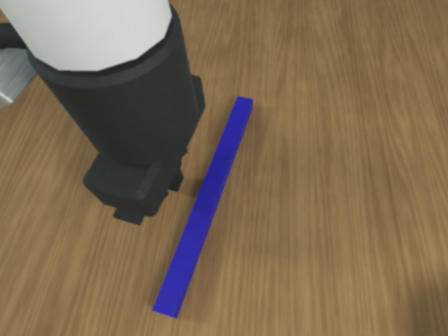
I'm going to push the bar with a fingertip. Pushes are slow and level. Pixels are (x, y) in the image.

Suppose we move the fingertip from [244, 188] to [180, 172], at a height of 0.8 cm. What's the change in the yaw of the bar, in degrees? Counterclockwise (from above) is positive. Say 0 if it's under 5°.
17
